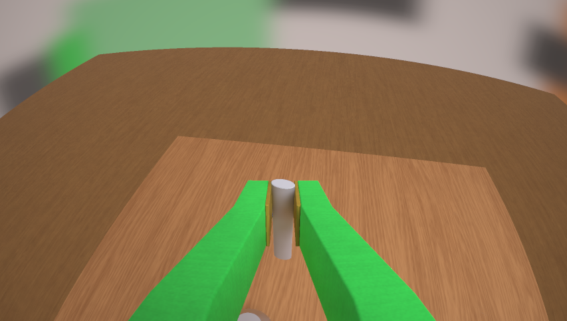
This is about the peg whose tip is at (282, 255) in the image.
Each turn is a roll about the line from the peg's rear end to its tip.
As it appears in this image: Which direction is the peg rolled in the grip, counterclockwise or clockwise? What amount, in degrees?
clockwise, 12°
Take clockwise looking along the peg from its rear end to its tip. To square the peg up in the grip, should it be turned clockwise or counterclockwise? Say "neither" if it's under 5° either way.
counterclockwise
